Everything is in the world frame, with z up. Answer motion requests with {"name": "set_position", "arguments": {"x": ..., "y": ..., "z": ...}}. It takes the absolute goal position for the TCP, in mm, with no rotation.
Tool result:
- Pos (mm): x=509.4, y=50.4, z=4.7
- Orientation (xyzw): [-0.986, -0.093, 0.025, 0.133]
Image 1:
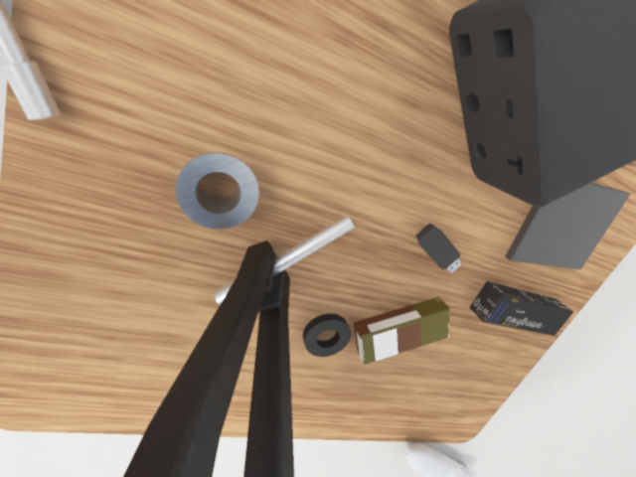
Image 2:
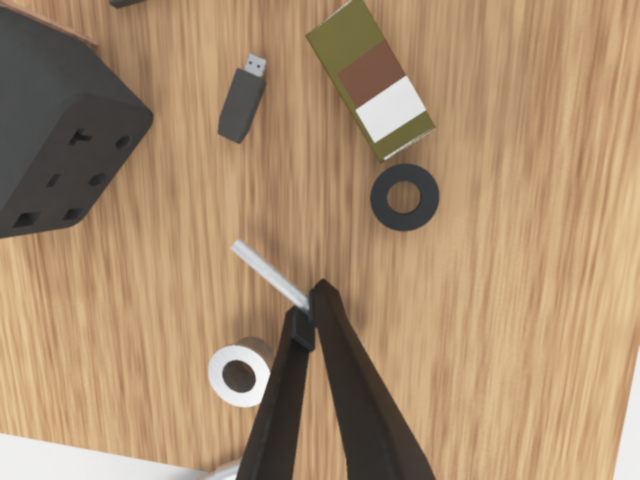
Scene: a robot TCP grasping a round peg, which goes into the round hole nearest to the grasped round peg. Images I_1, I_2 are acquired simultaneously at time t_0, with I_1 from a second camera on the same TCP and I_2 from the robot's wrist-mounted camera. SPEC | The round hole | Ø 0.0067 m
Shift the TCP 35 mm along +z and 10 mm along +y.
{"name": "set_position", "arguments": {"x": 509.4, "y": 60.4, "z": 39.7}}
